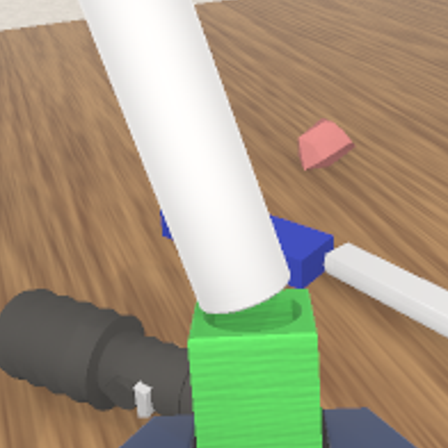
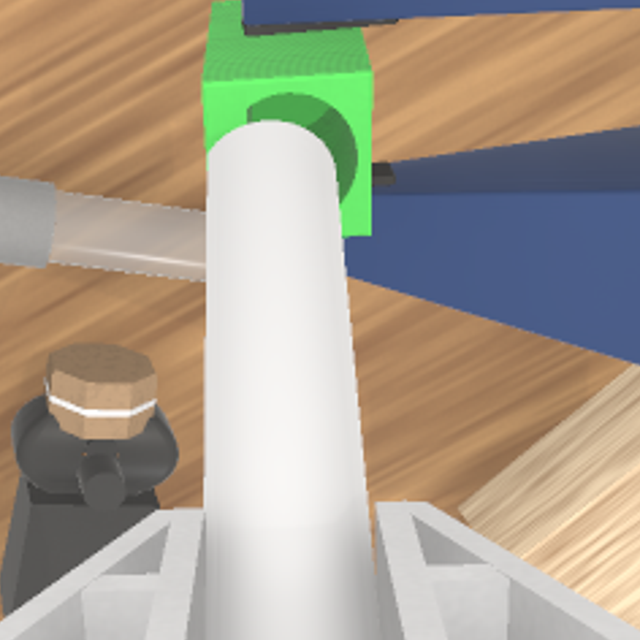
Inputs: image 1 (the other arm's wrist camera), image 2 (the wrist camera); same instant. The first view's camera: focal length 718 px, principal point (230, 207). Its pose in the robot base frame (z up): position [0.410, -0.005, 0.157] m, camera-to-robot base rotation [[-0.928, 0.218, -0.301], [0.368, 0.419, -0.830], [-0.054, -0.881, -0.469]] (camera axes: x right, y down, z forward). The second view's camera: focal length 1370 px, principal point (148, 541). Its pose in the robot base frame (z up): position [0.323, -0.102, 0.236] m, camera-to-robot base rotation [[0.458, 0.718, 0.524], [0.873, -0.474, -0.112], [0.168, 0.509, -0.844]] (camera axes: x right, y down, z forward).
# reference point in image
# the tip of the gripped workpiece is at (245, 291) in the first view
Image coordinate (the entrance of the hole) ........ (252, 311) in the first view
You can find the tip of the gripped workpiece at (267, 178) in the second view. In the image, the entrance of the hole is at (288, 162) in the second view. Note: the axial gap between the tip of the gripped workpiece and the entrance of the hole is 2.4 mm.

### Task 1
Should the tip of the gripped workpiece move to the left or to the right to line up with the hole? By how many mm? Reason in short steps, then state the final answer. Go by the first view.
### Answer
Tip at (245, 291), hole at (252, 311)
Gap along the axis ≈ 2.4 mm
Pushed straight in, it lands at (246, 305)
Its miss has a component of 5.4 px to the left
Scale that way ≈ 6.66 px/mm
Offset = 5.4 / 6.66 = 0.8 mm
Final answer: 0.8 mm right
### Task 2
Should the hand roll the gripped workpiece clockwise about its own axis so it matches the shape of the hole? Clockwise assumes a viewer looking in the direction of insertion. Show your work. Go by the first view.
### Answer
Across its tip, its midline runs from (203, 312) to (285, 271)
Matched to the hole, that would run from (200, 305) to (290, 276)
So it's rolled about 25° anticlockwise
Final answer: Yes
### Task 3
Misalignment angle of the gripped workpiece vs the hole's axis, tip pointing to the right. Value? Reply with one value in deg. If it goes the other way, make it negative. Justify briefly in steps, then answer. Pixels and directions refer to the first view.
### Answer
Tip at (245, 291)
30 mm back along its center line: (174, 104)
If it were straight, that would be at (232, 92)
The difference has a component of 58.1 px to the left
At about 7.09 px/mm, that's 58.1 / 7.09 = 8.2 mm
Its back end leans asin(8.2 / 30) = 16° that way, so its tip points to the right
Final answer: 16
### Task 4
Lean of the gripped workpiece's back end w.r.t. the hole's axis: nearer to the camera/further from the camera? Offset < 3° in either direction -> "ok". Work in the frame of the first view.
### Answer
ok
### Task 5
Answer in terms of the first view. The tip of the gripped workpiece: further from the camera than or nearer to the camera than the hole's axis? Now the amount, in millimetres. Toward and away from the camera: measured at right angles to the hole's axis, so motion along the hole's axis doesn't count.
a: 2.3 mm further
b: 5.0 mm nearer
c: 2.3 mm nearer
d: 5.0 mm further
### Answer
a
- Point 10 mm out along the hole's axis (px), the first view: (248, 247)
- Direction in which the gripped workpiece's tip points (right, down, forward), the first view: [0.34, 0.91, 0.23]
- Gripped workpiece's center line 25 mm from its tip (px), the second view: (273, 332)
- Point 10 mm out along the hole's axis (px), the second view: (290, 193)
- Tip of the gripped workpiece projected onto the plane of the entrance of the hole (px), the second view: (267, 171)
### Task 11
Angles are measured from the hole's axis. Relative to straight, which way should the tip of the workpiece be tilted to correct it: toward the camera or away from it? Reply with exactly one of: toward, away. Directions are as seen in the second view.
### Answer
away
